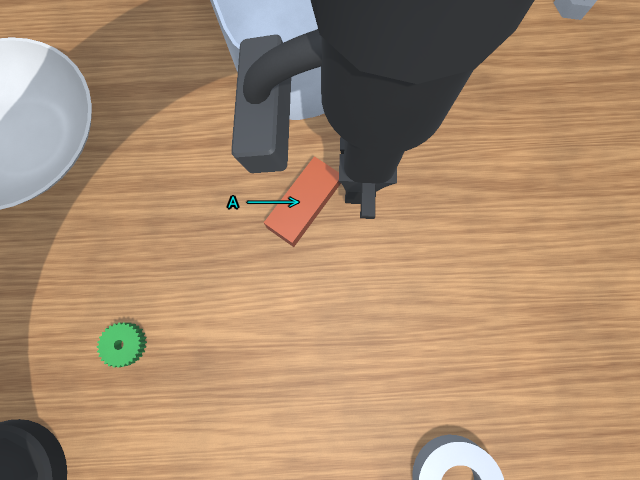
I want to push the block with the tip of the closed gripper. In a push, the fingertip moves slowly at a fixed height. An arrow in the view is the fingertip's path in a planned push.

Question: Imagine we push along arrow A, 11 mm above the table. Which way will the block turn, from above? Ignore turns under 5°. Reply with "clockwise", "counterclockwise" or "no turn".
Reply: counterclockwise
